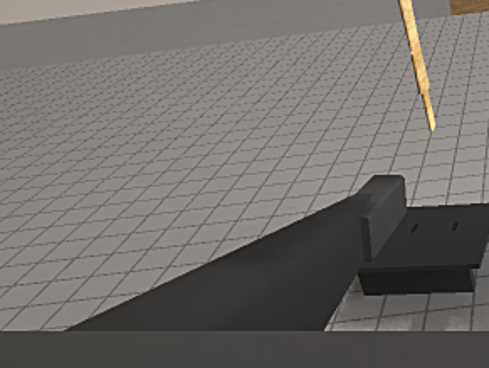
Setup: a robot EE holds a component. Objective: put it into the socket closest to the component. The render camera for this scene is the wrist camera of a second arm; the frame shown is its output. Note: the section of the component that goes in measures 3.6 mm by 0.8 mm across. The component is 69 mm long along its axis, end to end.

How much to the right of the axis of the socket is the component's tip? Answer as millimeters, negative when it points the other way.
0

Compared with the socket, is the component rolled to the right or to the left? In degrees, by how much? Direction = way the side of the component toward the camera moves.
Can't tell exactly from this view: probably between 36.0° left and 17.0° right. I'd look again from closer, or from another side.

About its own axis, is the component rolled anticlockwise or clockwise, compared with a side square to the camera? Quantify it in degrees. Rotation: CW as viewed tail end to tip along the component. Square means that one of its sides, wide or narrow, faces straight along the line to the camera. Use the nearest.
Unclear from this view: somewhere between 43.0° clockwise and 11.0° anticlockwise. A closer look or another angle would help.

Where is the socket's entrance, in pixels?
[454, 226]

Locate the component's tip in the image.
[432, 128]

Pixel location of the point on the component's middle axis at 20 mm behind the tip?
[415, 51]

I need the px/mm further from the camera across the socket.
1.9

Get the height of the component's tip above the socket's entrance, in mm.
30

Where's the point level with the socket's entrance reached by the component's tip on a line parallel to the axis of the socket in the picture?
[454, 226]

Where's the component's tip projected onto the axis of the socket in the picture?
[432, 128]

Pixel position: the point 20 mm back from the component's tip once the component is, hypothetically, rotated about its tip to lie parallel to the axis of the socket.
[415, 51]
